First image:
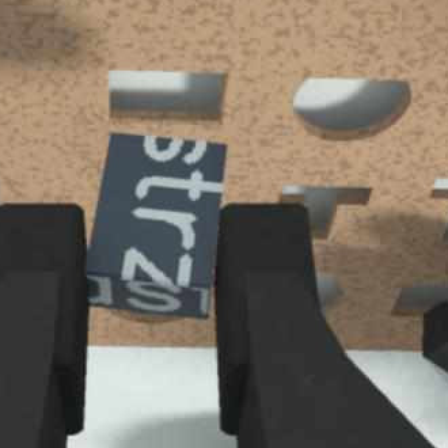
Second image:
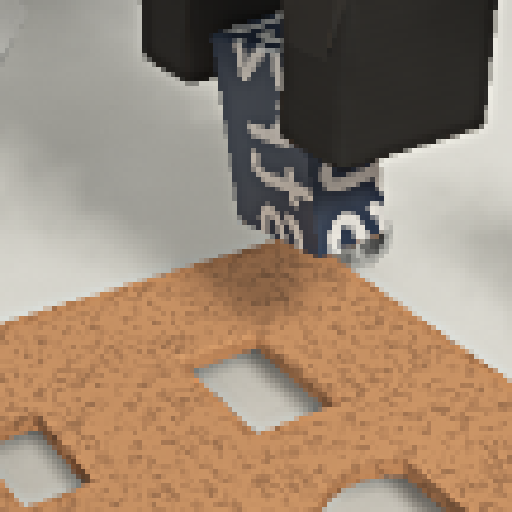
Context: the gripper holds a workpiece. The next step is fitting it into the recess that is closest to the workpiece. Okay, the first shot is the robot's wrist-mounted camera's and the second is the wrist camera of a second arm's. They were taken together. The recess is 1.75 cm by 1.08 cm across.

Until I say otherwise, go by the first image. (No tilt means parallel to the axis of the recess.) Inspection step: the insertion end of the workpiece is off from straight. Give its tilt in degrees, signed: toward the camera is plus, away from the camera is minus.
4°

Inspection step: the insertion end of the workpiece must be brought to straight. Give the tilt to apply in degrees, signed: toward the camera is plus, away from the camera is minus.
-4°

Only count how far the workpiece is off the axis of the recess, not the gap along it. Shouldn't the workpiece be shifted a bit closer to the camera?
No

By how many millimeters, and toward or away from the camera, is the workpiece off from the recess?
7.2 mm toward the camera.

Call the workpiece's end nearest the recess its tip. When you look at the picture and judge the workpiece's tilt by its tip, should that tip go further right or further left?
The tip should go further left.

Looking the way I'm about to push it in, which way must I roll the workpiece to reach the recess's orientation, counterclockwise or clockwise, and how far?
Clockwise, 2°.
